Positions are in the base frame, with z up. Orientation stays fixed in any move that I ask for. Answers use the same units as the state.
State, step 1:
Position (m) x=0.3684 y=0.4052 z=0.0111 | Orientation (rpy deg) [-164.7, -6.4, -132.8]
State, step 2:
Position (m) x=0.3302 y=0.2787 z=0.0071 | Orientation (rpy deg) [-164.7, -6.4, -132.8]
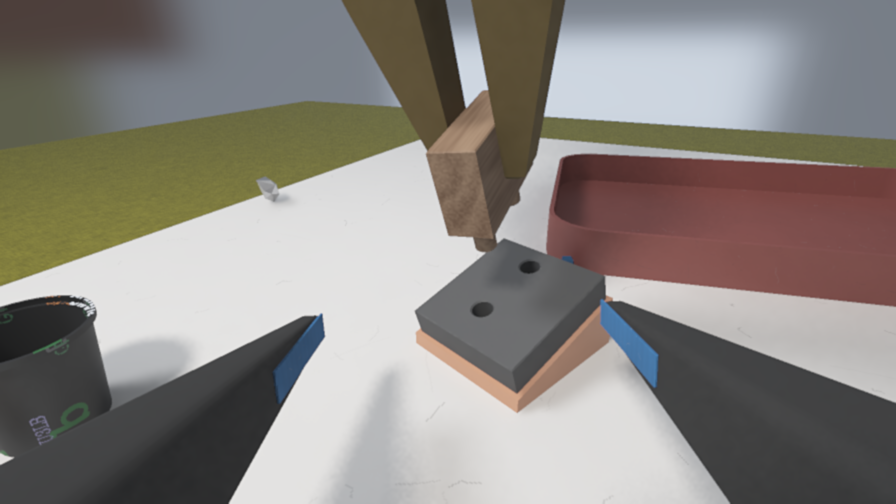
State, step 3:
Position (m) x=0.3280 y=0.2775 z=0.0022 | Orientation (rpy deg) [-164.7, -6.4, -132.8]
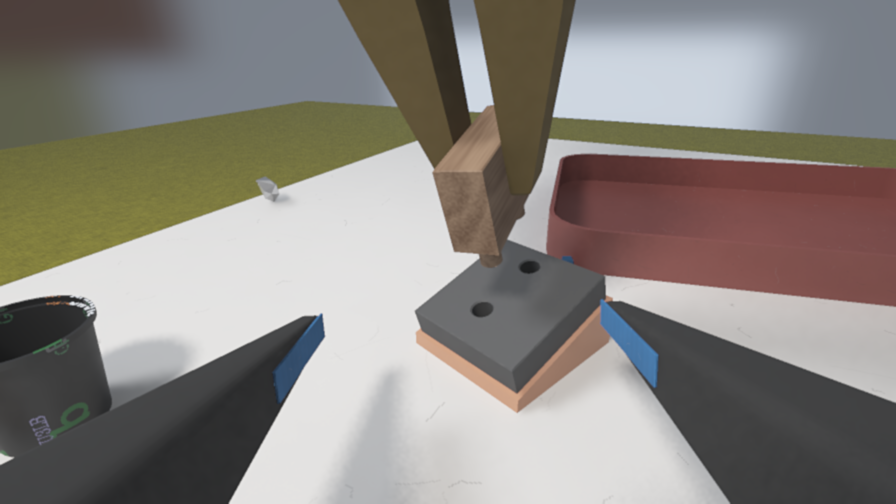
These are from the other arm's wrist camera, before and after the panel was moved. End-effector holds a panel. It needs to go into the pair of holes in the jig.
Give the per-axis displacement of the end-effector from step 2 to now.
x=-0.0022 y=-0.0012 z=-0.0049
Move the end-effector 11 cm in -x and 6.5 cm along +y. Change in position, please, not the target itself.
x=-0.1100 y=0.0650 z=0.0000
